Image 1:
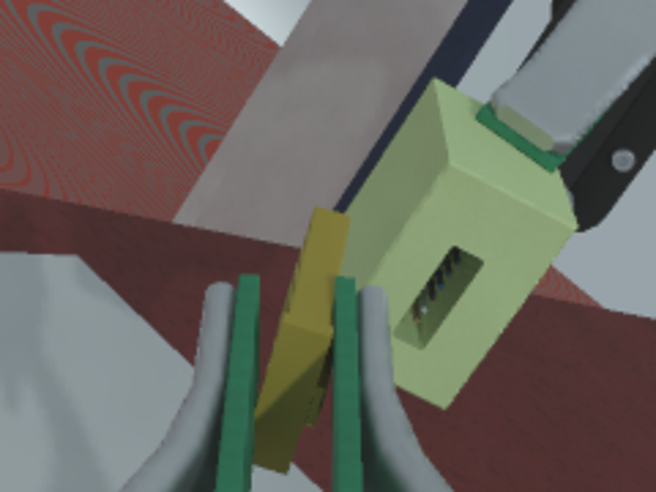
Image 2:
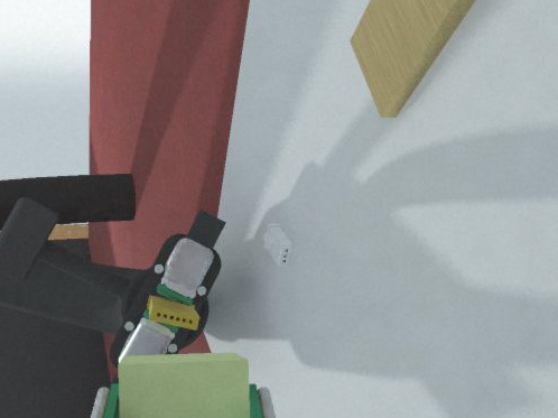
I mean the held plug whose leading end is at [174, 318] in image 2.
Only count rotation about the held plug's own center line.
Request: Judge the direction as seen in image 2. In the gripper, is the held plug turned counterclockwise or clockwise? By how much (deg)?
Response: counterclockwise, 15°

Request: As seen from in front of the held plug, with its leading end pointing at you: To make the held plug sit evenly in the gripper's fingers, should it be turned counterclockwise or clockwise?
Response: clockwise

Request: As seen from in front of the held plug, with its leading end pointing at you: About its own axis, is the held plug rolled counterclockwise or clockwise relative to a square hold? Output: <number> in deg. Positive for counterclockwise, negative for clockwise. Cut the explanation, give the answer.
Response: 15
